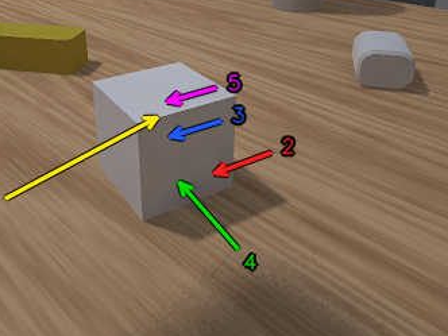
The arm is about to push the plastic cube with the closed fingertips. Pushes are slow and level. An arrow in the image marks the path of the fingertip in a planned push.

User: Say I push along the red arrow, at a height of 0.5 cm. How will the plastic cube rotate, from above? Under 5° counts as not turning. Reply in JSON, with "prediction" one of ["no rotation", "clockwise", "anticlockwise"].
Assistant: {"prediction": "clockwise"}
